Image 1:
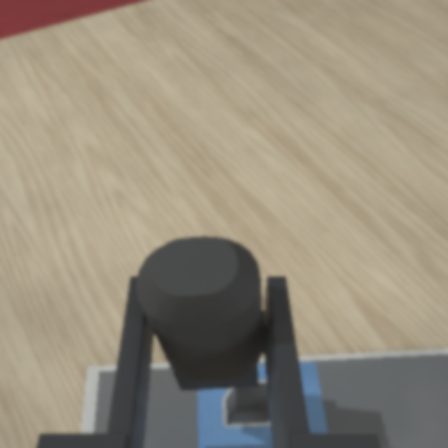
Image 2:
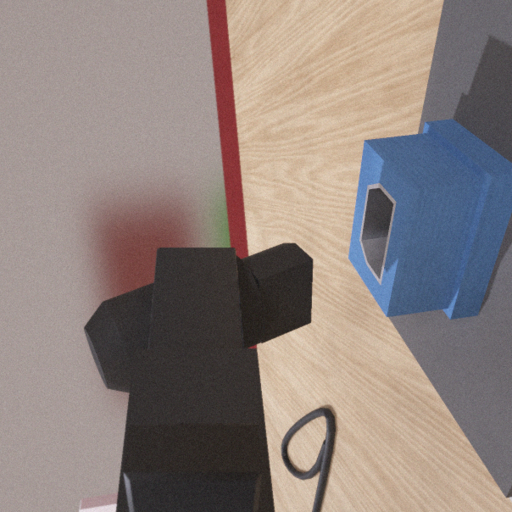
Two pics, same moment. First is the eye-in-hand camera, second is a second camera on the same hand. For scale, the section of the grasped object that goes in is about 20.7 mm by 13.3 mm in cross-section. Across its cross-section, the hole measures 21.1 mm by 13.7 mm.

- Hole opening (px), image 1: (262, 402)
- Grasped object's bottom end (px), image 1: (219, 365)
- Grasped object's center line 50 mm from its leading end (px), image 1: (197, 278)
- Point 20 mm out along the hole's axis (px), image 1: (264, 361)
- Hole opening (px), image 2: (375, 229)
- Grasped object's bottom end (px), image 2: (298, 278)
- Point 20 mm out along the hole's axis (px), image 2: (296, 239)
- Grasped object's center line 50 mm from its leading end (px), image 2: (117, 350)
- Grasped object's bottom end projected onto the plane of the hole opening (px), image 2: (368, 268)
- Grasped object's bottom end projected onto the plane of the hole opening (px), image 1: (220, 403)

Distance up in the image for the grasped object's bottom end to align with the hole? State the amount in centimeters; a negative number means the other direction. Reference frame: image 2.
1.0

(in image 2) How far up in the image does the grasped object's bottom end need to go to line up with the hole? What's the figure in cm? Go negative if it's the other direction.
1.0

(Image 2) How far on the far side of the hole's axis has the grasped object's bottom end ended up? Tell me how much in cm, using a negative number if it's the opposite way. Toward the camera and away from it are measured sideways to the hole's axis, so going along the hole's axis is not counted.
0.7

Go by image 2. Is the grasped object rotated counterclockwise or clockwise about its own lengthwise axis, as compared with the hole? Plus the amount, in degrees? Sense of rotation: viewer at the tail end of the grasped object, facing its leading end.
Clockwise, 2°

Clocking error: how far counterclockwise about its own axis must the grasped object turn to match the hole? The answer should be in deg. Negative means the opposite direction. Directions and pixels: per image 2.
2

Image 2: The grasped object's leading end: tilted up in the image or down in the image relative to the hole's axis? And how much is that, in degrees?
Up, 12°

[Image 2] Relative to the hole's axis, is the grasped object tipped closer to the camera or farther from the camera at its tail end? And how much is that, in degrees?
Closer, 11°

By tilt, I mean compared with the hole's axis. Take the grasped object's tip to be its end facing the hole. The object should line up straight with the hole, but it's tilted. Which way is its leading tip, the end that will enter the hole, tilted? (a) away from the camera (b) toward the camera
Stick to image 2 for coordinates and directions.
a
